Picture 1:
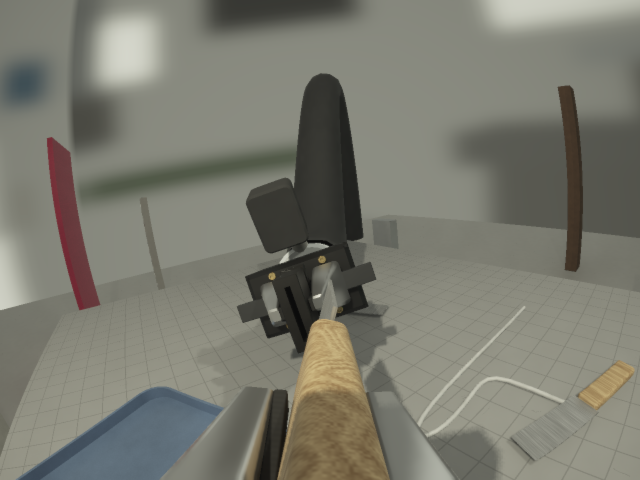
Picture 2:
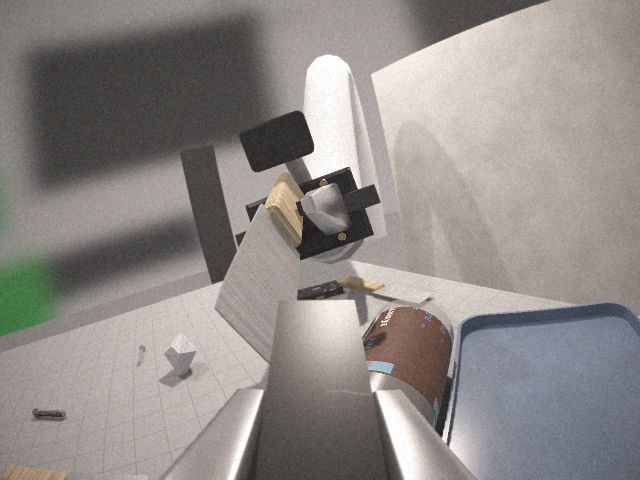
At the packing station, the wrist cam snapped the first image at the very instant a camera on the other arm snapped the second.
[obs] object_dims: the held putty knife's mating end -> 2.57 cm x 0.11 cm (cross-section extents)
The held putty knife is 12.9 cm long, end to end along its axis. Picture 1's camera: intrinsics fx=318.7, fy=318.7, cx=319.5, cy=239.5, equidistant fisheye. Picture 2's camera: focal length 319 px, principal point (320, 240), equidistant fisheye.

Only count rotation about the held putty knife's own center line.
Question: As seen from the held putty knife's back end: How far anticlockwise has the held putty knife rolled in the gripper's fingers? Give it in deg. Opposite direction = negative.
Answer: -12
